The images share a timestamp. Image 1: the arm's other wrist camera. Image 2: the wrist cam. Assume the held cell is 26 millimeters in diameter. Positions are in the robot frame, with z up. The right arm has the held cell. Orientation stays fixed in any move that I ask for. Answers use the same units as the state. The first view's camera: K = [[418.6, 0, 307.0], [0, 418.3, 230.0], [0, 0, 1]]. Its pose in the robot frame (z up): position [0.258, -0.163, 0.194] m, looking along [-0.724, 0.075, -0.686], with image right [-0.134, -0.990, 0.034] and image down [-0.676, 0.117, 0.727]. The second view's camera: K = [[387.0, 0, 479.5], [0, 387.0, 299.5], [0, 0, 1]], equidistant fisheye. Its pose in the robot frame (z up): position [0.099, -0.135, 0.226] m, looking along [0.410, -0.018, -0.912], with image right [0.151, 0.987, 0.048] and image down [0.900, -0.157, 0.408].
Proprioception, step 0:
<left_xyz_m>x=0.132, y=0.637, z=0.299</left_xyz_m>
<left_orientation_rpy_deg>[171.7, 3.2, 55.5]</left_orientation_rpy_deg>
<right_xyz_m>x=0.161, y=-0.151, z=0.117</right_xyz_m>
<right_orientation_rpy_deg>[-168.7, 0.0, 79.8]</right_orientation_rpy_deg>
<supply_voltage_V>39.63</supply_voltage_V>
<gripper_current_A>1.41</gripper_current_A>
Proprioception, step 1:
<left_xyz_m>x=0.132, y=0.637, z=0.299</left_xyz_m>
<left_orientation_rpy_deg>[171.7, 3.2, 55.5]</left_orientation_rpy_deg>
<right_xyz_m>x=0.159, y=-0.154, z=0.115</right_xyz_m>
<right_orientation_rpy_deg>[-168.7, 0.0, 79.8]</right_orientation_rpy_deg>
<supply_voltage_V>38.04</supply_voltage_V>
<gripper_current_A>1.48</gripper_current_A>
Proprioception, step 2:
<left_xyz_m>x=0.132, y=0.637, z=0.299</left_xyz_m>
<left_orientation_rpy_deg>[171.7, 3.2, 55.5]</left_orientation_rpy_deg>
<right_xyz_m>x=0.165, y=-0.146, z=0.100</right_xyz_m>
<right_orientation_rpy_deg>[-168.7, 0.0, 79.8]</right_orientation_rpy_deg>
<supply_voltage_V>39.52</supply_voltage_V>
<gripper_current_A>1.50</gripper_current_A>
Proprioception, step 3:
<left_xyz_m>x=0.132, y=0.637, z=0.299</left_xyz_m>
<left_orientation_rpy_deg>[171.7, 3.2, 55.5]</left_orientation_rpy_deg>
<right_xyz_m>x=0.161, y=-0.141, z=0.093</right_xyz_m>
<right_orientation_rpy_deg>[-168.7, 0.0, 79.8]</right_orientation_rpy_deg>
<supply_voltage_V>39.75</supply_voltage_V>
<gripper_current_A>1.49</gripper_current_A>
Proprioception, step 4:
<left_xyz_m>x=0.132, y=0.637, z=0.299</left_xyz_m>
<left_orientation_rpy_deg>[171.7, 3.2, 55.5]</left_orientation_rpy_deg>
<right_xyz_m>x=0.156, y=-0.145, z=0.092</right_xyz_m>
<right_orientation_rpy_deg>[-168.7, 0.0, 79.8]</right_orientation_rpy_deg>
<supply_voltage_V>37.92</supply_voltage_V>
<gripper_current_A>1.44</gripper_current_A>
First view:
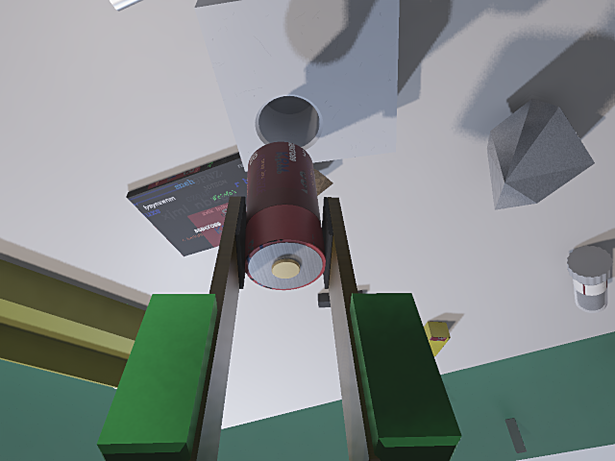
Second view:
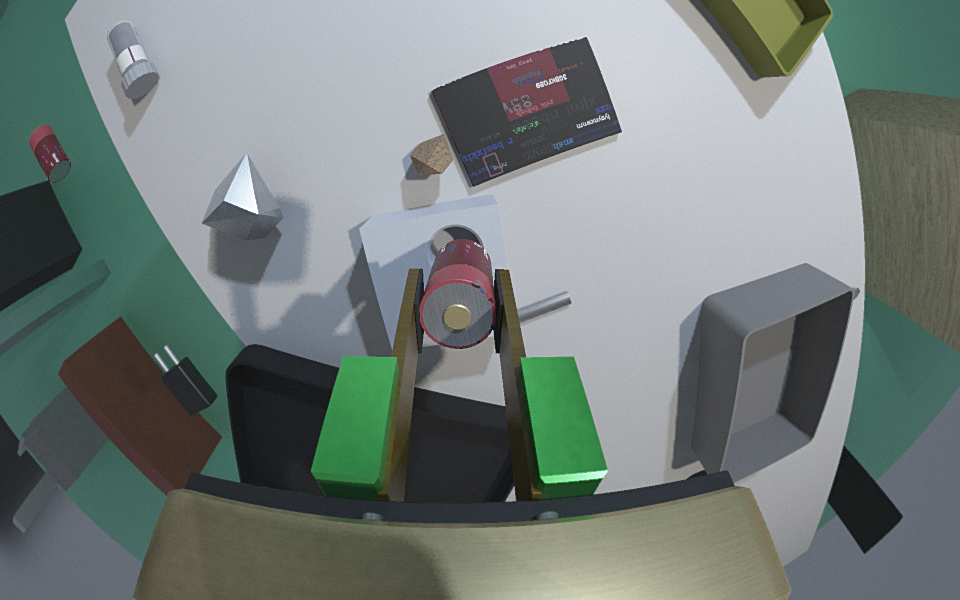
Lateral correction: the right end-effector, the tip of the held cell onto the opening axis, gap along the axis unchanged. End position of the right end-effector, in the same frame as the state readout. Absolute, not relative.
x=0.157, y=-0.149, z=0.092
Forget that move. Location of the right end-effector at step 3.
x=0.161, y=-0.141, z=0.093
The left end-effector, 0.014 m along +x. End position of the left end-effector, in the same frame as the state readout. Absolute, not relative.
x=0.146, y=0.637, z=0.299
